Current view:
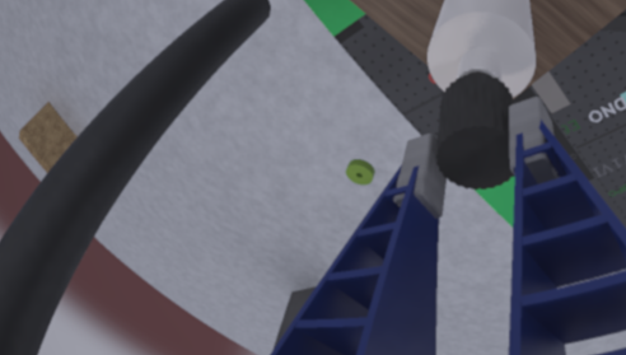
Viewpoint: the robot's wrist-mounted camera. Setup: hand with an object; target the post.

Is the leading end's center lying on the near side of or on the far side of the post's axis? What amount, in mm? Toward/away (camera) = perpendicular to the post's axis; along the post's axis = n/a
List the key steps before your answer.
Leading end at (477,104), post at (478,87)
Gap along the axis ≈ 9.3 mm
Pushed straight on, it lands at (479,87)
Its miss has a component of 0.4 px to the far side
Scale that way ≈ 2.51 px/mm
Offset = 0.4 / 2.51 = 0.2 mm
=> 0.2 mm to the far side

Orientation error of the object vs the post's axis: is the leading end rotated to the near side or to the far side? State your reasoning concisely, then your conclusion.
Leading end at (477,104)
20 mm back along its center line: (478,146)
If it were straight, that would be at (473,148)
The difference has a component of 2.5 px to the near side
At about 2.7 px/mm, that's 2.5 / 2.7 = 0.9 mm
Its rear end leans asin(0.9 / 20) = 3° that way, so its leading end points to the far side
=> Far side

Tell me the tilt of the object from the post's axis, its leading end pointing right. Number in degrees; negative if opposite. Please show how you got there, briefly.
Leading end at (477,104)
20 mm back along its center line: (478,146)
If it were straight, that would be at (473,148)
The difference has a component of 5.4 px right
At about 3.68 px/mm, that's 5.4 / 3.68 = 1.5 mm
Its rear end leans asin(1.5 / 20) = 4° that way, so its leading end points left
=> -4
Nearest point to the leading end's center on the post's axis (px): (476,104)
